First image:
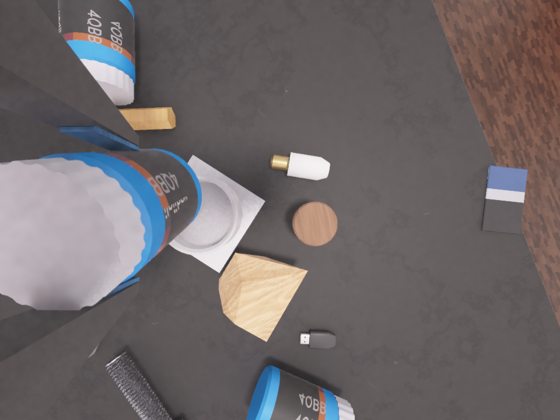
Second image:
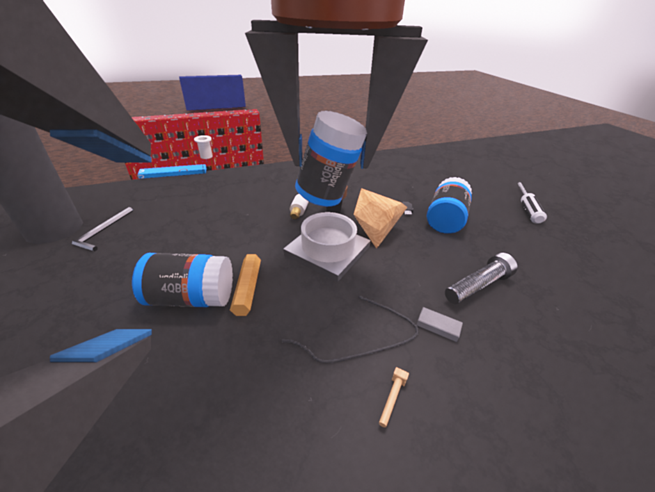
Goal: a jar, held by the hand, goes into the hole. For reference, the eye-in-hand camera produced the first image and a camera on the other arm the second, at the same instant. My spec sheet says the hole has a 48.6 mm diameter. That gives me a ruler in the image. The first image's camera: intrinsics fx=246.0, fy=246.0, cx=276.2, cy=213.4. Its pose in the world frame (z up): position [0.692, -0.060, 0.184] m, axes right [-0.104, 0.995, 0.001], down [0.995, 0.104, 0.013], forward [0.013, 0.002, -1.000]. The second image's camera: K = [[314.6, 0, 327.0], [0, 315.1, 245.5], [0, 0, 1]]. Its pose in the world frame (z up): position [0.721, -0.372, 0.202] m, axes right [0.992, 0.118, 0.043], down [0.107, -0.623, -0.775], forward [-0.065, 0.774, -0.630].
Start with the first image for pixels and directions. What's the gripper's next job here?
Swing the jar's back end 16 degrees toward the top of the picture, pivoting on its leading end. Move the jar 11.7 mm toward the bottom of the picture and 5.8 mm to the near side. Then push it straight in.
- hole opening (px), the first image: (197, 214)
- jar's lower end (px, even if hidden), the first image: (160, 192)
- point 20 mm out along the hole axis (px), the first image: (186, 214)
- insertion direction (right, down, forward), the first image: [0.00, -0.01, 1.00]
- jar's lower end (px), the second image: (318, 193)
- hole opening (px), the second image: (329, 227)
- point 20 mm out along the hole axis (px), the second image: (330, 210)
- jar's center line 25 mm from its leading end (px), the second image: (326, 169)
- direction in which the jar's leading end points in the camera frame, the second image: [-0.31, 0.73, 0.61]
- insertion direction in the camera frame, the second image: [-0.04, 0.78, 0.63]
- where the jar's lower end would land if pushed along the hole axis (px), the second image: (317, 230)
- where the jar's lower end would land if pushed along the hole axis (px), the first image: (189, 196)
